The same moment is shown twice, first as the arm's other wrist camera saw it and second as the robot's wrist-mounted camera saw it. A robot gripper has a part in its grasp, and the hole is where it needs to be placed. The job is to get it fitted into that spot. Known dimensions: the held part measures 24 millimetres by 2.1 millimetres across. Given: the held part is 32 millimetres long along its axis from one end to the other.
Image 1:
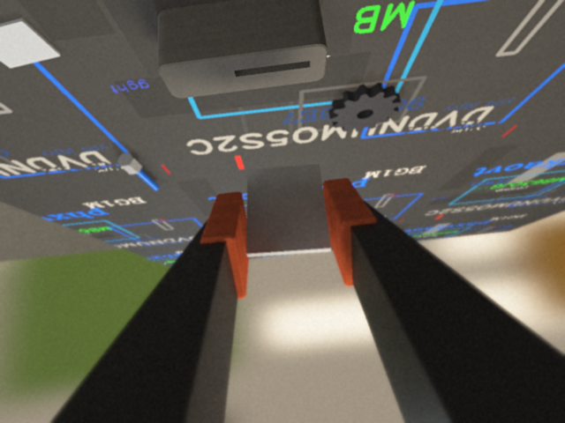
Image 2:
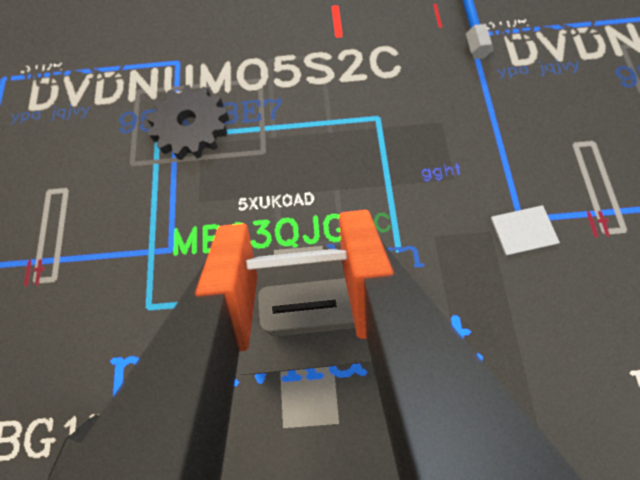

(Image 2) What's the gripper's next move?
Swing the part's back end 4 degrees left and 18 degrees up in the image, pivoting on its leading end. Move the part 1.0 mm right and 11.4 mm down in the image. Then push it straight in.

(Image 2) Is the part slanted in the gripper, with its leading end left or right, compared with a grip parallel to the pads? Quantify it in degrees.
3 degrees left
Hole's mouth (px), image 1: (272, 68)
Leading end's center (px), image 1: (283, 168)
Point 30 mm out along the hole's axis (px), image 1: (282, 150)
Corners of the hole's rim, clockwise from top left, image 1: (234, 70), (310, 60), (310, 67), (235, 76)
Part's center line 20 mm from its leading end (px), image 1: (286, 217)
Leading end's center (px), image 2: (296, 256)
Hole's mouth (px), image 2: (304, 306)
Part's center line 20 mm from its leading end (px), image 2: (296, 258)
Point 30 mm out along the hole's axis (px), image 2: (299, 291)
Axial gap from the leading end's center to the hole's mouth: 30.9 mm
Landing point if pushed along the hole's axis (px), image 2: (301, 278)
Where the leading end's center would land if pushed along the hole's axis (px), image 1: (274, 90)
